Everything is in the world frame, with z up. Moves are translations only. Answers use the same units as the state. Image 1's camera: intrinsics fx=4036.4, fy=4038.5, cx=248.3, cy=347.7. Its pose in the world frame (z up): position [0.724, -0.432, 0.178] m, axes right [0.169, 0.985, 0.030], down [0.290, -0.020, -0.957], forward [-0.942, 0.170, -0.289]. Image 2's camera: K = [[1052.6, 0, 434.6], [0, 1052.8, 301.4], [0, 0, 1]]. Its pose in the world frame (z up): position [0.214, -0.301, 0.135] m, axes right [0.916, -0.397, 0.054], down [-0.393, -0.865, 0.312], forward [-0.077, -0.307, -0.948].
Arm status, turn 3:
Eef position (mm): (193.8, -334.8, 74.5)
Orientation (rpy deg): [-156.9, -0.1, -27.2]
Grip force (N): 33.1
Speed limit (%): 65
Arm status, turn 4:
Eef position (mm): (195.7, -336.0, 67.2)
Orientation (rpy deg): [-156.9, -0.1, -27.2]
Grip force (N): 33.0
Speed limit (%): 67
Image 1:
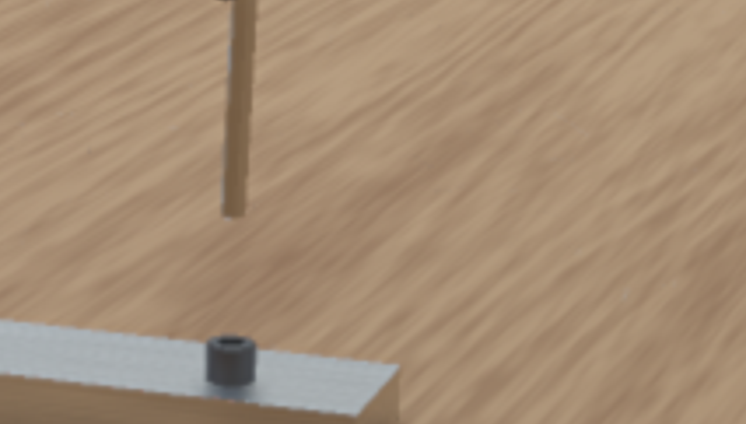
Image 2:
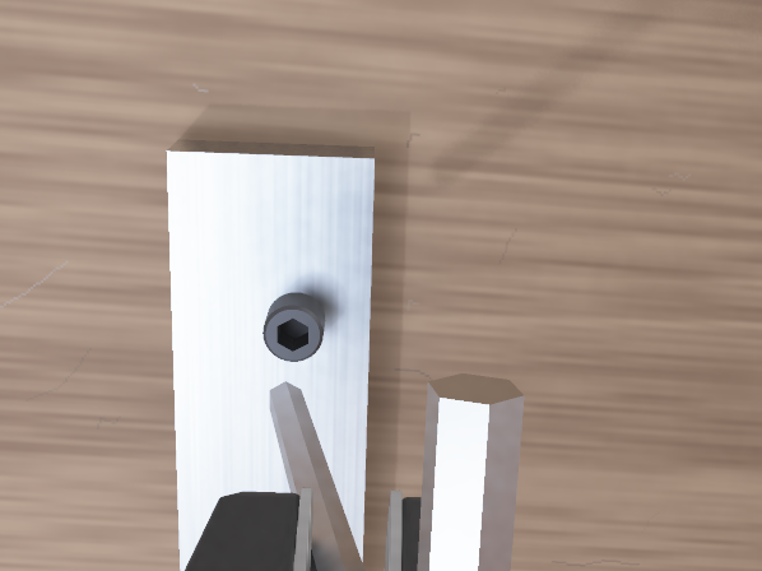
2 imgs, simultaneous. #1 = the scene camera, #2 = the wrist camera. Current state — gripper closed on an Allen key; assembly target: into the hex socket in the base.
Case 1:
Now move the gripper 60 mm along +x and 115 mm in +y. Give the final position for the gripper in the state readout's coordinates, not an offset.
(255.7, -221.0, 67.2)
